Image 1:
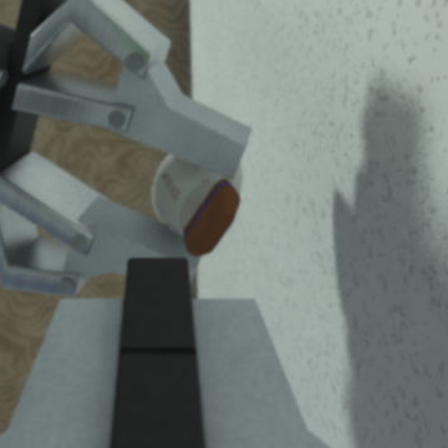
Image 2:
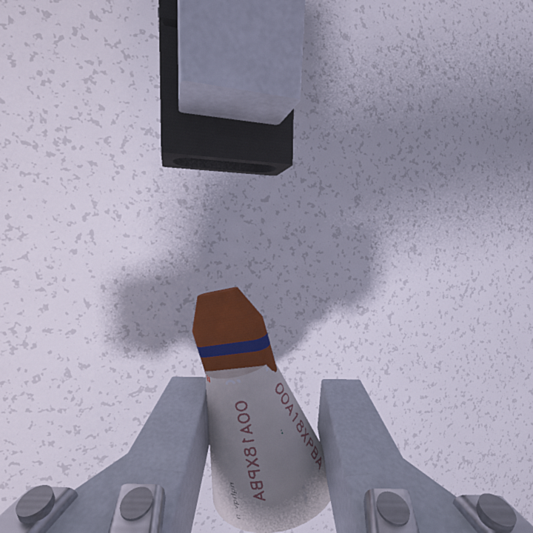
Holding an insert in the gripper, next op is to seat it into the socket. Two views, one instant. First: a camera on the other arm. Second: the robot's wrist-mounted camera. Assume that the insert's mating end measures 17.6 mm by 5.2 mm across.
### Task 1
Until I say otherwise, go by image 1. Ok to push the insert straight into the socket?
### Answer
Not yet. Tilt the insert's rear end 2 degrees to the right and 16 degrees toward the viewer, pivoting on its leading end. Twist it 34 degrees clockwise, as seen from its rear end. Shift the insert 12.3 mm to the left and 1.4 mm toward the viewer. Then slide it straight in.
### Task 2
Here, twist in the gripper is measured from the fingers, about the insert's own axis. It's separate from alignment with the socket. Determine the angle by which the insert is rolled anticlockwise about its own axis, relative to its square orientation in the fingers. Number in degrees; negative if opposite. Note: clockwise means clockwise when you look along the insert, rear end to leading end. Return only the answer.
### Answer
+16
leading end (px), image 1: [217, 232]
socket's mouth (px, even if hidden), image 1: [157, 314]
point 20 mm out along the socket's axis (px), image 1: [157, 244]
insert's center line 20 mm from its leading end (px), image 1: [207, 209]
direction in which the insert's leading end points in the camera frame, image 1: [0.01, 0.07, -1.00]
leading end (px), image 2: [217, 291]
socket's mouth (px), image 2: [226, 165]
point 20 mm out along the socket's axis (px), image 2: [226, 277]
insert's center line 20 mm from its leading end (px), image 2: [241, 373]
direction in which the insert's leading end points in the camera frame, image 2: [-0.26, -0.96, -0.15]
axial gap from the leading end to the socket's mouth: 24.4 mm
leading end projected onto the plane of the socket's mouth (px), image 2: [217, 179]
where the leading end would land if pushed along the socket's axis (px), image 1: [233, 315]
